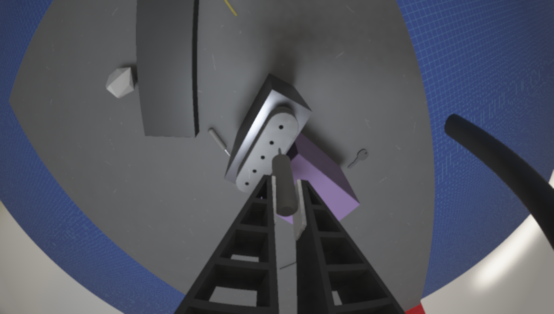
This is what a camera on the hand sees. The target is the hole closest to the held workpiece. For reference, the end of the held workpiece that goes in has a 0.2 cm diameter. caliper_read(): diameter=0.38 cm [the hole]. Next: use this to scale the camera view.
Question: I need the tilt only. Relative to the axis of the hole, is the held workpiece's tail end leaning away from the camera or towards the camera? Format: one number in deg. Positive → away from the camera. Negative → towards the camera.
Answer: 2
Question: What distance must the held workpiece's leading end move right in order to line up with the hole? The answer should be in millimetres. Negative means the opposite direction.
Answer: 3.5
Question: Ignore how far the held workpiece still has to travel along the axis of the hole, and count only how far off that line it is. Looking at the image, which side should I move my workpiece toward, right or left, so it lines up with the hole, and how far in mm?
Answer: Right, 3.5 mm
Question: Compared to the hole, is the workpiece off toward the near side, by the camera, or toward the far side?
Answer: Toward the near side, 2.3 mm.
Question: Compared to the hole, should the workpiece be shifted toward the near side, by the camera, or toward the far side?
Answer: Toward the far side, 2.3 mm.
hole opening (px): [281, 127]
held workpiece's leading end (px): [279, 147]
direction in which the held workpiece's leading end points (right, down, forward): [-0.02, -0.52, 0.86]
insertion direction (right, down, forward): [-0.03, -0.48, 0.88]
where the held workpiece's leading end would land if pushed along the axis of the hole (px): [276, 125]
